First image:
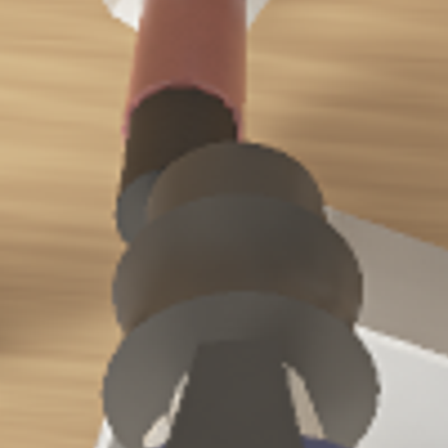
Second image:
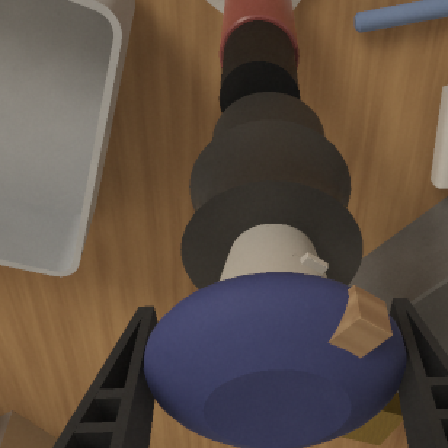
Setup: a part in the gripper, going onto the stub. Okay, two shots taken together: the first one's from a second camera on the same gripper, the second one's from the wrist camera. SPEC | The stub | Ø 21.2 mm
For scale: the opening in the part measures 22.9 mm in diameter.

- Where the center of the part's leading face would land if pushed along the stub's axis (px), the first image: [236, 206]
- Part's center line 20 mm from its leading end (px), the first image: [238, 291]
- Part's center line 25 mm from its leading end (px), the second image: [271, 201]
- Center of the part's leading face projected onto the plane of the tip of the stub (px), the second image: [269, 139]
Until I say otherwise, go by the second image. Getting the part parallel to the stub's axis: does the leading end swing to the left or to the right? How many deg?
0 degrees
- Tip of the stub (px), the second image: [259, 101]
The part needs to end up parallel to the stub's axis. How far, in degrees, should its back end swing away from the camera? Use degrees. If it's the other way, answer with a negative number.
-2
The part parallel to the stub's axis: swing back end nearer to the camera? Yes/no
Yes
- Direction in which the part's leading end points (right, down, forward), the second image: [-0.04, -0.74, 0.67]
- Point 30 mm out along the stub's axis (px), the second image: [260, 164]
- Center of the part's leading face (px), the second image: [269, 145]
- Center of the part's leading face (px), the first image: [235, 217]
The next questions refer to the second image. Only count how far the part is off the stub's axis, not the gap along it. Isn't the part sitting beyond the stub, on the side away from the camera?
Yes
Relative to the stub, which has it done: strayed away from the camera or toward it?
away
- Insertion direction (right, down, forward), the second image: [-0.05, -0.72, 0.69]
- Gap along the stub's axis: 3.3 mm
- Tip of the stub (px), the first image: [175, 219]
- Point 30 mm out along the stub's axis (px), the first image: [165, 332]
